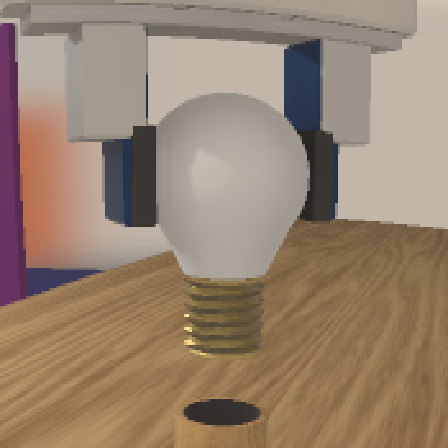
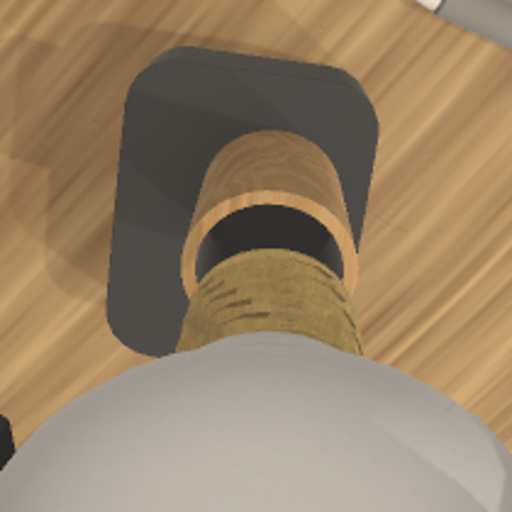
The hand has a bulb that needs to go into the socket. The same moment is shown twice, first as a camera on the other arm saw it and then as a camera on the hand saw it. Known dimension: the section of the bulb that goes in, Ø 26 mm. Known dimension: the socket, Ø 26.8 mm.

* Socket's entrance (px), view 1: (221, 411)
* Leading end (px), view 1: (224, 351)
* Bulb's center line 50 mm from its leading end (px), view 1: (225, 197)
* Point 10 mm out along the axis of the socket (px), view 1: (222, 383)
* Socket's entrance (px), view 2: (269, 271)
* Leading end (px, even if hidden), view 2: (271, 318)
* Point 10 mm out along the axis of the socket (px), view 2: (268, 296)
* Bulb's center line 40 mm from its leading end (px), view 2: (267, 491)
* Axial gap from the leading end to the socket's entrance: 22 mm
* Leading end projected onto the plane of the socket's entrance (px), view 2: (272, 259)
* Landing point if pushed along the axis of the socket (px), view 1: (223, 414)

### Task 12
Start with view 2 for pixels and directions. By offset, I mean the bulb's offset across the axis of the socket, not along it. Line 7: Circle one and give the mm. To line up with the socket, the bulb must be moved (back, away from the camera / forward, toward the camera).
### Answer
Back, away from the camera, 2 mm

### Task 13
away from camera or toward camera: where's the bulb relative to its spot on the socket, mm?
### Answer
toward camera, 2 mm

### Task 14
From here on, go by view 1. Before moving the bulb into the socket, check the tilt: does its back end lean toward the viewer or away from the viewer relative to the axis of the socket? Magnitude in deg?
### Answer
0°

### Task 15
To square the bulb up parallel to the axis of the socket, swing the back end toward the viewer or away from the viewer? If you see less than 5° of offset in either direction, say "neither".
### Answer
neither
